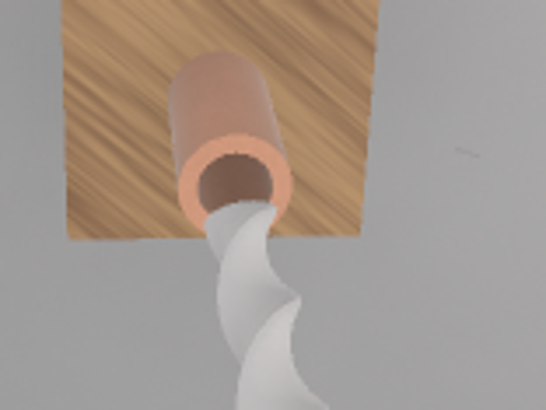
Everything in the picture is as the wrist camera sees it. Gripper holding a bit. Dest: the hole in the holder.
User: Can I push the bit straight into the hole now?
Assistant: Yes. It's lined up and straight, so push it straight in.

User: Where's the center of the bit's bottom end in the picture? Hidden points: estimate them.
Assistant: [240, 217]

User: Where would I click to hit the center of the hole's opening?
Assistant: [235, 188]

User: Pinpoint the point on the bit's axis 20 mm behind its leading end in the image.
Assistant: [260, 307]

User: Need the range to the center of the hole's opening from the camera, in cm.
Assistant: 16.9 cm

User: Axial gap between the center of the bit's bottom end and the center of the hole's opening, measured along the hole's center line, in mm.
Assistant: 7.1 mm
